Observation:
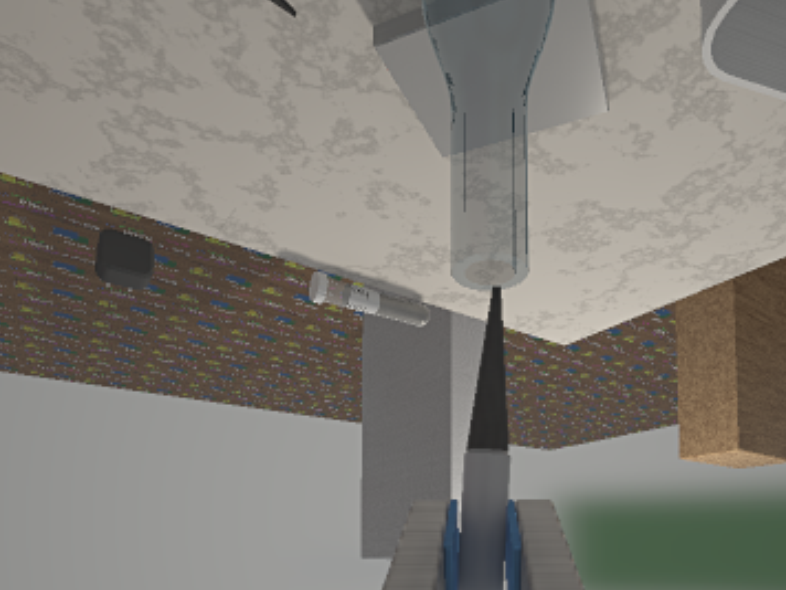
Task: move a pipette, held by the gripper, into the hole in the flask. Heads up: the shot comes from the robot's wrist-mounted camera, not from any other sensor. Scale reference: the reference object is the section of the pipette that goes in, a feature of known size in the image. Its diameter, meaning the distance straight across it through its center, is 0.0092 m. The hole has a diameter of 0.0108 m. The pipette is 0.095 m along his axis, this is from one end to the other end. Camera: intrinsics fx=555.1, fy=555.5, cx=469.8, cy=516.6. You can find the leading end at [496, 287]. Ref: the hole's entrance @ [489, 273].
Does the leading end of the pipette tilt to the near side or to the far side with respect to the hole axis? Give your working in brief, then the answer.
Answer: If it were straight, the pipette would be seen about 64° from end-on
It's seen about 69° from end-on
Its back end leans 69 - 64 = 5° to the far side, so its leading end points to the near side
Answer: near side

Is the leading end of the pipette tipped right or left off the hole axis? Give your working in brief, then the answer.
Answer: Leading end at [496, 287]
50 mm back along its center line: [483, 524]
If it were straight, that would be at [498, 524]
The difference has a component of 14.8 px left
At about 4.78 px/mm, that's 14.8 / 4.78 = 3.1 mm
Its back end leans asin(3.1 / 50) = 4° that way, so its leading end points right
Answer: right
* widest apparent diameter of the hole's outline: 51 px
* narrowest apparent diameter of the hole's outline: 25 px
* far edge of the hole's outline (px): [490, 285]
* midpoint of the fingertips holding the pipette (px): [482, 535]
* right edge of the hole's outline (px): [515, 272]
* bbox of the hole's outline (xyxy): [464, 260, 515, 285]
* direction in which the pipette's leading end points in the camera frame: [0.05, -1.00, -0.03]
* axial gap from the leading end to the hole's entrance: 3.0 mm
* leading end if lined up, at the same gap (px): [489, 287]
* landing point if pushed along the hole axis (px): [496, 273]
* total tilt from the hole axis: 6°
